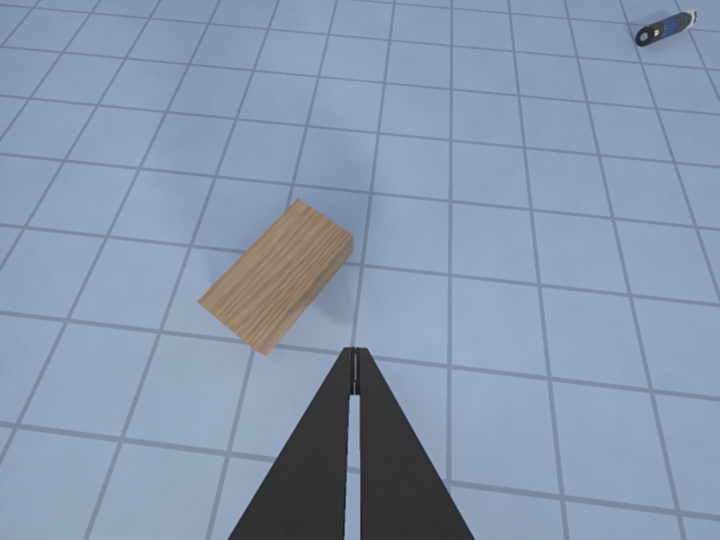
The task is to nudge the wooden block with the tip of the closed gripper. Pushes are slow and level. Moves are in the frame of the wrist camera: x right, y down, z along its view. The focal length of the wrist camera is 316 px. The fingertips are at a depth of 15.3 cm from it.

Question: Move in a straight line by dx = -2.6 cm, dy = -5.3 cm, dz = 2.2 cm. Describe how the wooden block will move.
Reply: It slides, and turns counterclockwise by about 30° (seen from above).

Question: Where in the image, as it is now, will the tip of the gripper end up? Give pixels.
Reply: (308, 244)

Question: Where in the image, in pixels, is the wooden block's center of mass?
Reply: (283, 274)
